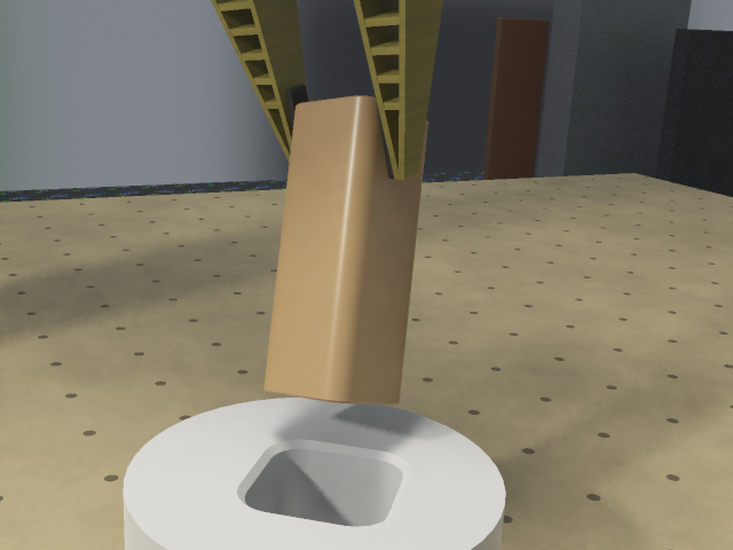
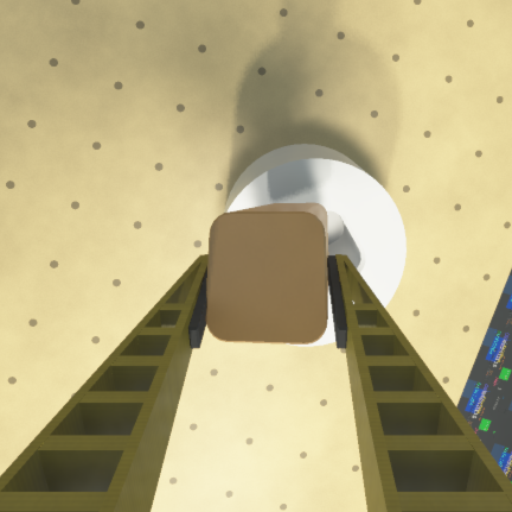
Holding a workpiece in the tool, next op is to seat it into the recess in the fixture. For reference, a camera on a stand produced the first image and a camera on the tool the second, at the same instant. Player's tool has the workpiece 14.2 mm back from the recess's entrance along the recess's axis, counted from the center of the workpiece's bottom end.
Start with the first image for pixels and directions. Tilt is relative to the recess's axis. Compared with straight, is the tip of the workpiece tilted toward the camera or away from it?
The tip is tilted 20° toward the camera.
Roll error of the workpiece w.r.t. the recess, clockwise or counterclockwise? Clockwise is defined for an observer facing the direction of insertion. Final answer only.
clockwise
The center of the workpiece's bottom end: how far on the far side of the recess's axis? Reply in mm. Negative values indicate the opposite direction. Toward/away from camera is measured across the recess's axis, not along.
22.5
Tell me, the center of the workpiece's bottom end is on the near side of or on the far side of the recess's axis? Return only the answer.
far side
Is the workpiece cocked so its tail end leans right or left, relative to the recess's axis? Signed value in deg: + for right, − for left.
4
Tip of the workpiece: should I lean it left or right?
Right.
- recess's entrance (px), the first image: [326, 479]
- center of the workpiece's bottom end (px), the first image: [331, 398]
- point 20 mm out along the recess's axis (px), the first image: [329, 412]
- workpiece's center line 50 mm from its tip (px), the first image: [349, 229]
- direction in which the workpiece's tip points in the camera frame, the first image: [-0.11, 0.99, -0.07]
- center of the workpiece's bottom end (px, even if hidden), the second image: [295, 236]
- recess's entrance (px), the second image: [320, 253]
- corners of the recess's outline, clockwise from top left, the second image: [271, 242], [334, 205], [368, 265], [306, 301]
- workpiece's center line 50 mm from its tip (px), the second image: [282, 252]
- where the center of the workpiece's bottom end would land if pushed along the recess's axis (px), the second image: [293, 224]
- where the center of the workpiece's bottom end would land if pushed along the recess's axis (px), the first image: [329, 442]
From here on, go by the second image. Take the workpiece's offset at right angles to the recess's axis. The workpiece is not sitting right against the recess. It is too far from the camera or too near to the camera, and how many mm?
Too near to the camera, by 20.4 mm.
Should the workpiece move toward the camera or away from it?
away
